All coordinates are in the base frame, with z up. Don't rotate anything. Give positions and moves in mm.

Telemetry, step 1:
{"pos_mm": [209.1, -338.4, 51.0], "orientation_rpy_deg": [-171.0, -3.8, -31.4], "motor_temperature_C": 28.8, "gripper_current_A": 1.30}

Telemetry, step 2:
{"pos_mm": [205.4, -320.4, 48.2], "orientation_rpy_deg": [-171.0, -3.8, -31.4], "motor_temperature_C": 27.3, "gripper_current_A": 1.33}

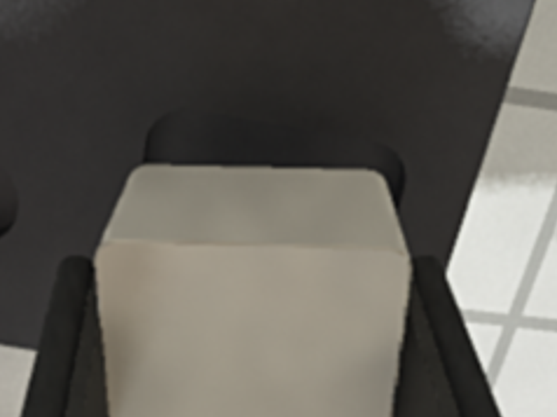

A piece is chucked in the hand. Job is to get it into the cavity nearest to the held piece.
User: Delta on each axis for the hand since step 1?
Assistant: [-3.7, 18.0, -2.8]

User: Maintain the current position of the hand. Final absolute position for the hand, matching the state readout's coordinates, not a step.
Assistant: [205.4, -320.4, 48.2]
